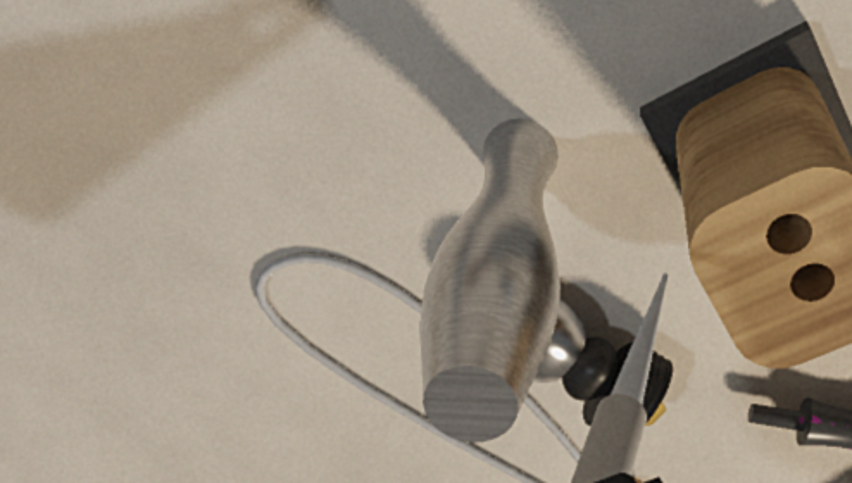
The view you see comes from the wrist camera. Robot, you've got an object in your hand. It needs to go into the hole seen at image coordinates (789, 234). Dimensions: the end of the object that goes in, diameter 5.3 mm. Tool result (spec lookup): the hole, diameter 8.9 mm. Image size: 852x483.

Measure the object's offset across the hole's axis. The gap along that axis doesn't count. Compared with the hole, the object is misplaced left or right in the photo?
Left

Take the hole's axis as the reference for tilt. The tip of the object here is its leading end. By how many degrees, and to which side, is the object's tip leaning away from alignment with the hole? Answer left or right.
9 degrees, right

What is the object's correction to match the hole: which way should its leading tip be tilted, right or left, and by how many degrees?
Left, 9 degrees

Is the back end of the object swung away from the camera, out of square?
No

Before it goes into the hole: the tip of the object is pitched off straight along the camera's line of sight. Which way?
Away from the lens

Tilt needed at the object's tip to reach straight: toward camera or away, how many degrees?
Toward, 6°
